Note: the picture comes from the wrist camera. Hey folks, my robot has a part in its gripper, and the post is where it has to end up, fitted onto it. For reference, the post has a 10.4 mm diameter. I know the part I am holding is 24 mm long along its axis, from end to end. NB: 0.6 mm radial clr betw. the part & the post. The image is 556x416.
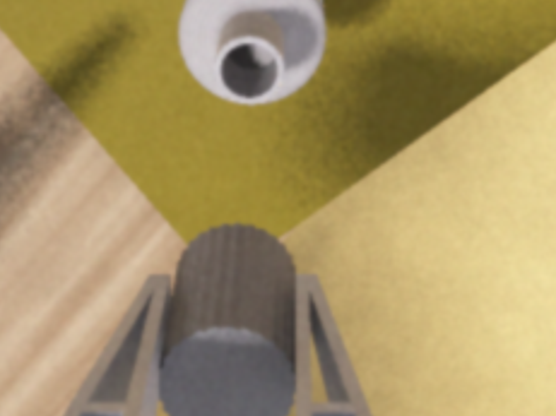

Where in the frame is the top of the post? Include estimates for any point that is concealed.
[249, 70]

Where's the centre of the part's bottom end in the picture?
[236, 276]

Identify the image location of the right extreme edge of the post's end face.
[284, 73]

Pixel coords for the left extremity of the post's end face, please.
[213, 67]

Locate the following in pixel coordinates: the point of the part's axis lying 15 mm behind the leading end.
[230, 342]

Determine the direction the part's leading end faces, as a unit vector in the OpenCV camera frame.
[0.00, -0.32, 0.95]

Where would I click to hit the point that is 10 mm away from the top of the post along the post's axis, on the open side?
[247, 92]

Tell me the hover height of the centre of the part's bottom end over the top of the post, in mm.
24.0

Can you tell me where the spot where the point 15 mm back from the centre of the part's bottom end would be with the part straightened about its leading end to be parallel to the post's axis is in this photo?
[231, 334]

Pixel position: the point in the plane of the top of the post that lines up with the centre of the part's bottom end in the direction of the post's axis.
[242, 202]

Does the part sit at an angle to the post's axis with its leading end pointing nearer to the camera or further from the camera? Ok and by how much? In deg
4° nearer

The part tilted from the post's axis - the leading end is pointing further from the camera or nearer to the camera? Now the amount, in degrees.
4° nearer

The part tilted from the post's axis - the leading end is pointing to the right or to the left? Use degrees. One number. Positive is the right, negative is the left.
0

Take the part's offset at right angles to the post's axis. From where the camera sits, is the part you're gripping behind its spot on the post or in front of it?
Behind
